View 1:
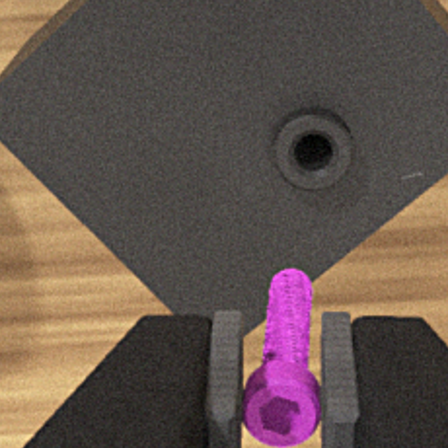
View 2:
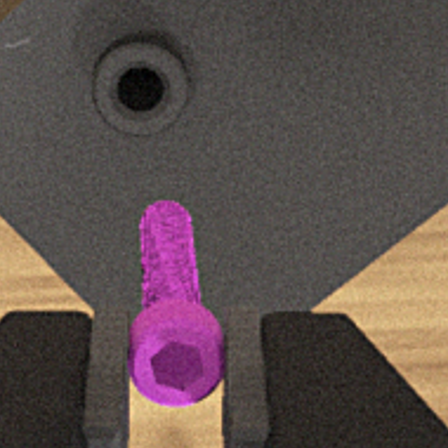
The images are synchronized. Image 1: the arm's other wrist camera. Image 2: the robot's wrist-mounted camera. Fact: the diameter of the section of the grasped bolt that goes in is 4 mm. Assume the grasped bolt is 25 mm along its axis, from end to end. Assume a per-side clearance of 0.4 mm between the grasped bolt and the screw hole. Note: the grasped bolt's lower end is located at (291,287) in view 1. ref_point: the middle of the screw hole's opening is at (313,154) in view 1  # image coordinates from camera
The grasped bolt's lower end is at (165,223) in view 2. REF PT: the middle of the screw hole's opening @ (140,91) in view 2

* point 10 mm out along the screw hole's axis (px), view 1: (315,181)
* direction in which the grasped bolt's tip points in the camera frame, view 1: [0.06, -0.41, 0.91]
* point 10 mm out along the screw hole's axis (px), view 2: (137,122)
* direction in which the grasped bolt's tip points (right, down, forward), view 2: [-0.02, -0.40, 0.91]
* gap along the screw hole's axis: 38.2 mm
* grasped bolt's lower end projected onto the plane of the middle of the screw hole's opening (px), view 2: (168,82)
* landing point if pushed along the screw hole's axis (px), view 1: (290,162)

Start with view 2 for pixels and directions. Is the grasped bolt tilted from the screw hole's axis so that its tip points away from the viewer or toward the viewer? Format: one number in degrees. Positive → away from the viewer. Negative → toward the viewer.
0

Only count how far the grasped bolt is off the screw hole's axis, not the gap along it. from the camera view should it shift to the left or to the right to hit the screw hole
to the left

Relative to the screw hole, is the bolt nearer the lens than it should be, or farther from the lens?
Nearer

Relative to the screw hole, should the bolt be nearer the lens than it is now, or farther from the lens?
Farther

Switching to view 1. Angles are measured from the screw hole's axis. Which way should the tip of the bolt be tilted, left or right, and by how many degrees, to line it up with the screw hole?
Left, 2 degrees

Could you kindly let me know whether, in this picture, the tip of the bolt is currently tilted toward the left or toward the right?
The tip is tilted toward the right.
